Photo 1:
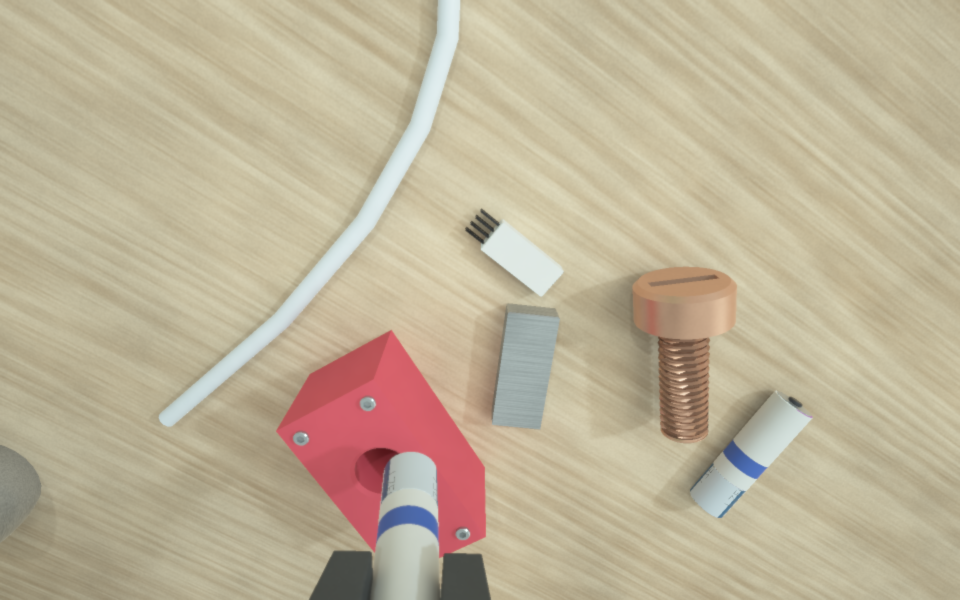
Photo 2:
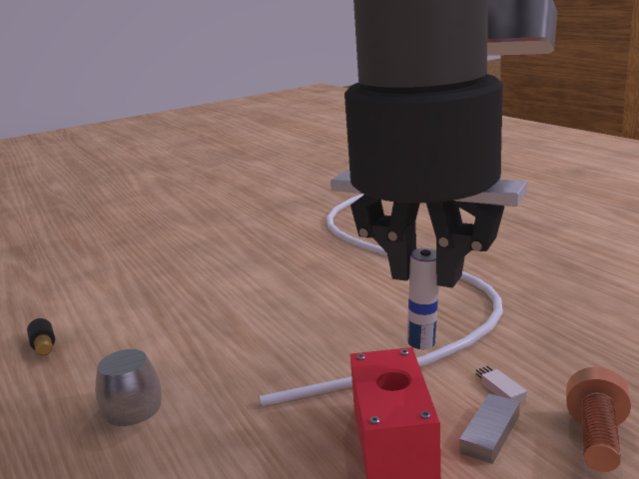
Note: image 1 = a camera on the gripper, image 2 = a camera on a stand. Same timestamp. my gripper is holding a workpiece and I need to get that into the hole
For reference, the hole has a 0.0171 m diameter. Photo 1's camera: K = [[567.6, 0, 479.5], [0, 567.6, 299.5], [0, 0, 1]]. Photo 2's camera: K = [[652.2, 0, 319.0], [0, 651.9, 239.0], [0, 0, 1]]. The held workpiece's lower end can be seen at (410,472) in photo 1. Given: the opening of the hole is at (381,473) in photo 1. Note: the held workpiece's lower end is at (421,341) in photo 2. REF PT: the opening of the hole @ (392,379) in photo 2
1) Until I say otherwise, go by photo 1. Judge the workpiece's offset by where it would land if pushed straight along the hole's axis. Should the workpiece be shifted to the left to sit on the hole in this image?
Yes

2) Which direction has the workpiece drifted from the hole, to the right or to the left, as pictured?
It has drifted to the right.

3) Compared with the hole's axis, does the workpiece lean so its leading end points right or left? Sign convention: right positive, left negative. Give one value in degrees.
-5

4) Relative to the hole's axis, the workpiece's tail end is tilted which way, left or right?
right

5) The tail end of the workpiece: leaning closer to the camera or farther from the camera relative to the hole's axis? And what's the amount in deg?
1° farther

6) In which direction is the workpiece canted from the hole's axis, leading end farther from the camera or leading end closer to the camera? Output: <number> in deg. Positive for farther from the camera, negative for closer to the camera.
-1

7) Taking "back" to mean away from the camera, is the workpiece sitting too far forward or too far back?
too far forward

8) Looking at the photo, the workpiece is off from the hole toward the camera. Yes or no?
Yes
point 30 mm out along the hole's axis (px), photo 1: (363,547)
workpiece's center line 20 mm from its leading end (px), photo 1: (408,527)
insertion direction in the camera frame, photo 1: [0.00, -0.35, 0.94]
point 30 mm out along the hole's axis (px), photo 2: (390,328)
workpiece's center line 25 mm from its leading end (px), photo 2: (423,299)
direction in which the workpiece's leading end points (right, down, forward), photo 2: [0.02, 0.90, 0.43]
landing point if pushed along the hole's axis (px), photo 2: (421,370)
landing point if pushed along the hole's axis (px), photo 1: (416,437)
